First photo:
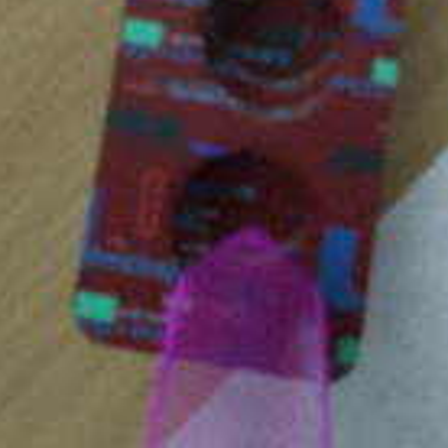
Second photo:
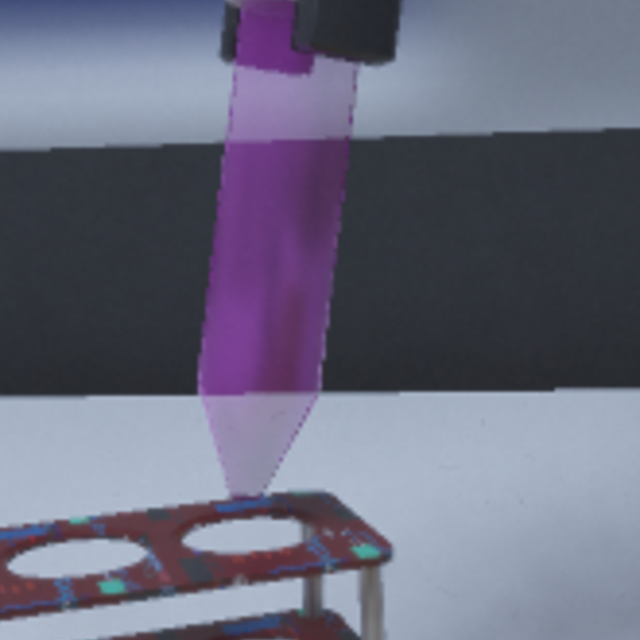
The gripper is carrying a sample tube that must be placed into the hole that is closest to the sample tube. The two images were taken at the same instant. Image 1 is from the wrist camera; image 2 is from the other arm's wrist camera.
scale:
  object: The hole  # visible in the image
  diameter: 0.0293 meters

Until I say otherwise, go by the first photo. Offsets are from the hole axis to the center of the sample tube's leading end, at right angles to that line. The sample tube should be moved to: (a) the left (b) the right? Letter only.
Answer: a
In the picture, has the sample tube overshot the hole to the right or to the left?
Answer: It has overshot to the right.
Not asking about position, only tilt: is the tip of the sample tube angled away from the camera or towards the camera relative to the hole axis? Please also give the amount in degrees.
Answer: towards, 11°
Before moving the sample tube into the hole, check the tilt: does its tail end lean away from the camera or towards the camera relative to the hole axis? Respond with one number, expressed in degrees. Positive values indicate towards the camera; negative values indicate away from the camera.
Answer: -11
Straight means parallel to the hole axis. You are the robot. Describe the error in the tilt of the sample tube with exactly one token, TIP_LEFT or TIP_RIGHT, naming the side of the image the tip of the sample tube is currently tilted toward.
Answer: TIP_LEFT
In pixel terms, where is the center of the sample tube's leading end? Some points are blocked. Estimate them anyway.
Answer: [252, 243]
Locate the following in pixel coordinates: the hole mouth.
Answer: [243, 230]
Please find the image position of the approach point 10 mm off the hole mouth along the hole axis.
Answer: [239, 248]
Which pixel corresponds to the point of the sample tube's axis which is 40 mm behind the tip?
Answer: [242, 390]
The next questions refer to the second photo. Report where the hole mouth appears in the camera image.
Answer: [249, 528]
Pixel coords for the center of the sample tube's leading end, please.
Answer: [245, 497]
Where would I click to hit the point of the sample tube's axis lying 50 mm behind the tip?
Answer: [272, 270]
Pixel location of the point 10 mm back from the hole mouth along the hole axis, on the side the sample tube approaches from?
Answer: [246, 484]
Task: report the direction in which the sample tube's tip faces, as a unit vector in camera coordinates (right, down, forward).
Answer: [-0.12, 0.99, 0.06]
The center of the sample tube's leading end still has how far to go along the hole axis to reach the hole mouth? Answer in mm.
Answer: 6.5 mm
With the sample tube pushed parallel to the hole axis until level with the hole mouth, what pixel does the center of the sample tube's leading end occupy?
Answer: [246, 526]
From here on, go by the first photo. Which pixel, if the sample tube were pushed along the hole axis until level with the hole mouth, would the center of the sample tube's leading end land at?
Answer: [254, 231]
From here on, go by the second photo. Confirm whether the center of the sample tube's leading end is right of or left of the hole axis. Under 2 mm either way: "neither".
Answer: neither
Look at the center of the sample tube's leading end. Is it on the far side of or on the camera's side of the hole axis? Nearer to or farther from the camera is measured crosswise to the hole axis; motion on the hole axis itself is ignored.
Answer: far side
